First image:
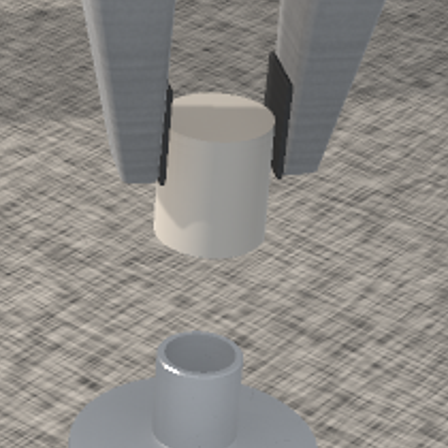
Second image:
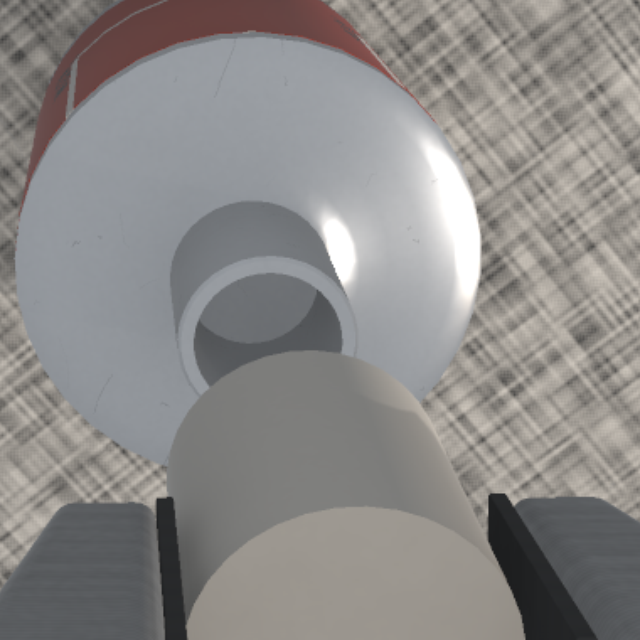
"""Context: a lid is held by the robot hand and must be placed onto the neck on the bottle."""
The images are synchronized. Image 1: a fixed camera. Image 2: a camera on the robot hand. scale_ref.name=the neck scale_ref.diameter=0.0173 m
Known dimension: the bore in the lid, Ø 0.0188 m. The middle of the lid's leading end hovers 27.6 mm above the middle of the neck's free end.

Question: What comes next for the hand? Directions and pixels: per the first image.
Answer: It's lined up and straight, so guide it straight on.

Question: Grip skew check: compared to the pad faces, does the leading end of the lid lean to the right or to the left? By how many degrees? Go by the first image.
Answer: 0.0°
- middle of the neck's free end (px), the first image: [200, 353]
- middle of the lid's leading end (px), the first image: [209, 232]
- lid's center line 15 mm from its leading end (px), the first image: [214, 162]
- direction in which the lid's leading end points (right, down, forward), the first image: [-0.03, 0.88, 0.47]
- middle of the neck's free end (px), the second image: [268, 343]
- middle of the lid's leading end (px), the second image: [303, 476]
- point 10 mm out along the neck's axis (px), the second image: [279, 386]
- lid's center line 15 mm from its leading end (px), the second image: [331, 580]
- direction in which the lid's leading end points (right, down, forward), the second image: [0.00, -0.26, 0.96]
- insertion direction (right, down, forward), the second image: [0.00, -0.26, 0.97]
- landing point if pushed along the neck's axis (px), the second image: [268, 341]
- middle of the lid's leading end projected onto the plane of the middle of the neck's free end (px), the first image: [200, 353]
